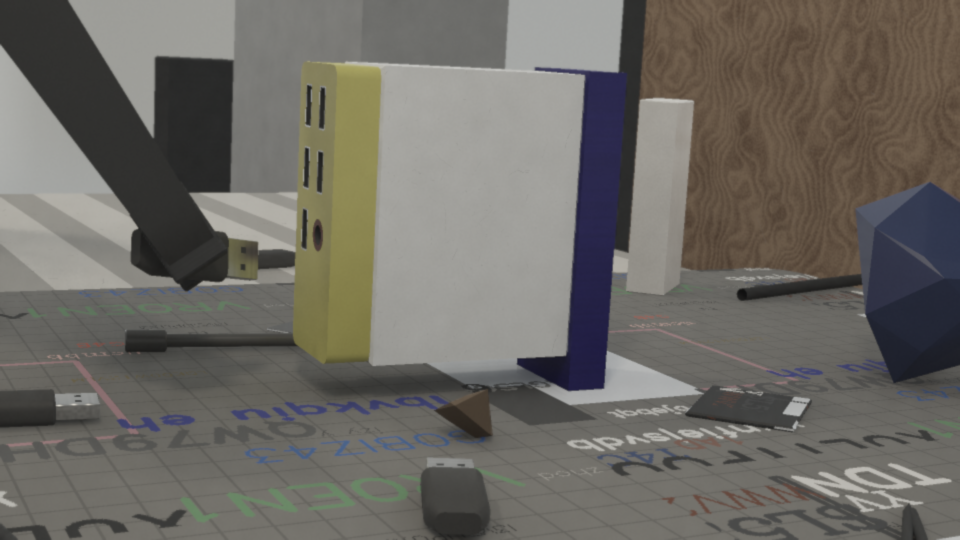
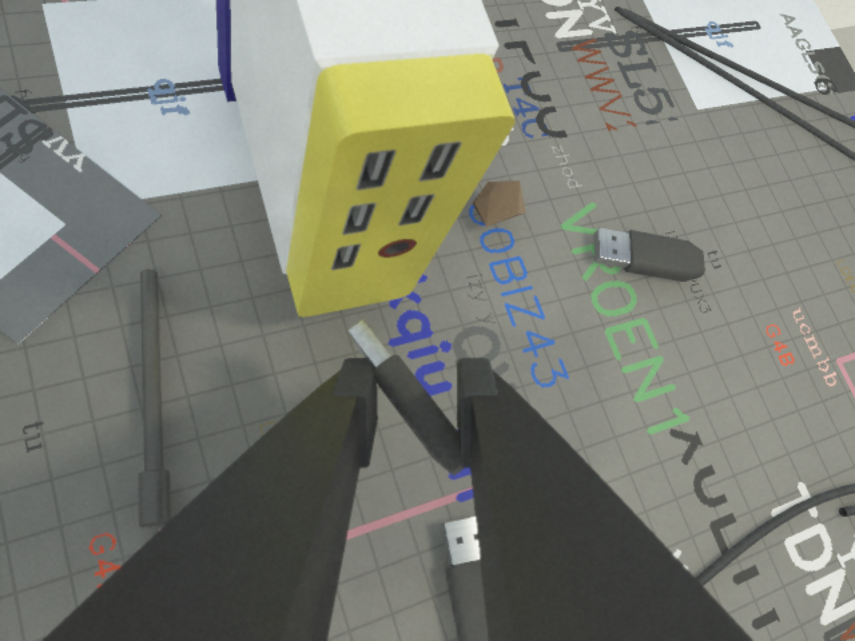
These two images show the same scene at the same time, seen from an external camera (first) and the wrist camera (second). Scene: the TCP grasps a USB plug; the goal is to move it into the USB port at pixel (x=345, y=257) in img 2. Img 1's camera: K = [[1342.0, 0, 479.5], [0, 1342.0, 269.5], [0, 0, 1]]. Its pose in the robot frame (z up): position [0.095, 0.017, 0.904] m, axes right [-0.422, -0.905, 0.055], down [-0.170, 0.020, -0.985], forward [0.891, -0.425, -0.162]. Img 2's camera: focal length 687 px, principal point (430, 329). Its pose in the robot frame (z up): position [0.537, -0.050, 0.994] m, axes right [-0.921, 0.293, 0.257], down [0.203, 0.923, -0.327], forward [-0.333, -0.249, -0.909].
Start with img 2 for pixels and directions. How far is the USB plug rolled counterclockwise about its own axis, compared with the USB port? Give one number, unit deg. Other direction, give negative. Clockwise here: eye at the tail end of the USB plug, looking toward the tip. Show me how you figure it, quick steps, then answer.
Across its tip, its midline runs from (351, 337) to (366, 326)
Matched to the USB port, that would run from (351, 336) to (366, 328)
So it's rolled about 16° counterclockwise
=> 16

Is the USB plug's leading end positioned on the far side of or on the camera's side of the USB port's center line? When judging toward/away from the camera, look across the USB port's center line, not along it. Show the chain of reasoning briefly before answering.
Img 2: tip at (358, 332), USB port at (345, 257)
Img 1: tip at (254, 261), USB port at (304, 229)
Let g be the gap along the axis, d the offset away from img 2's camera, and s the offset to the right in img 2
s ≈ -2.0 mm
In img 2 it looks 18.6 mm out along the axis: 0.93 g + 0.38 d = 18.6
In img 1 it looks 9.9 mm across the axis (down is positive): 0.99 d - 0.11 s = 9.9
Solving: g = 16.0 mm, d = 9.8 mm
=> far side

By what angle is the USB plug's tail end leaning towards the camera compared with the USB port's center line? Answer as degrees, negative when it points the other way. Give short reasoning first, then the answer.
If it were straight, the USB plug would be seen about 74° from end-on
It's seen about 70° from end-on
Its tail end leans 74 - 70 = 4° towards the camera, so its tip points away from the camera
=> 4

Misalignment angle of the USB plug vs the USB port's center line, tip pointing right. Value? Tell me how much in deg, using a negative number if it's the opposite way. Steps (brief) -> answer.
Tip at (358, 332)
30 mm back along its center line: (431, 427)
If it were straight, that would be at (392, 449)
The difference has a component of 43.2 px right
At about 4.25 px/mm, that's 43.2 / 4.25 = 10.2 mm
Its tail end leans asin(10.2 / 30) = 20° that way, so its tip points left
=> -20

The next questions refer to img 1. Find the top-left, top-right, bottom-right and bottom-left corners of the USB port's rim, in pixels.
(303, 208), (307, 210), (306, 249), (301, 247)

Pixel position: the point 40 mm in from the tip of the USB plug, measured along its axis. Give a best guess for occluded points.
(140, 247)

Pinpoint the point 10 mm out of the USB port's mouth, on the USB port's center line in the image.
(273, 229)

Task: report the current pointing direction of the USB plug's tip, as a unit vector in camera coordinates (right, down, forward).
[0.71, 0.09, 0.70]

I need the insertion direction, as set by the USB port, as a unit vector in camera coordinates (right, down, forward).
[0.91, -0.02, 0.42]

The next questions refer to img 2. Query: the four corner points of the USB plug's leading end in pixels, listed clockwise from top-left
(347, 329), (362, 318), (369, 334), (355, 344)

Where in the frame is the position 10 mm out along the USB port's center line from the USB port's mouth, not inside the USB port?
(356, 295)

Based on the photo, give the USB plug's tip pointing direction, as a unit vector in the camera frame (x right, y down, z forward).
[-0.60, -0.75, 0.28]

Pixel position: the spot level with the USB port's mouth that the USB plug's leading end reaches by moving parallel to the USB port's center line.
(341, 273)

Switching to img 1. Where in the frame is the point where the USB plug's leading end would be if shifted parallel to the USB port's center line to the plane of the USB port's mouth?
(304, 260)

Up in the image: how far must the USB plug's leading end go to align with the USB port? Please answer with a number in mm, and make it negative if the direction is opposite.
9.9

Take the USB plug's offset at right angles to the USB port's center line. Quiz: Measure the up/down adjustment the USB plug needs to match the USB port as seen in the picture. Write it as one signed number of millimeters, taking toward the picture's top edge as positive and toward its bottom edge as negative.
+9.9 mm
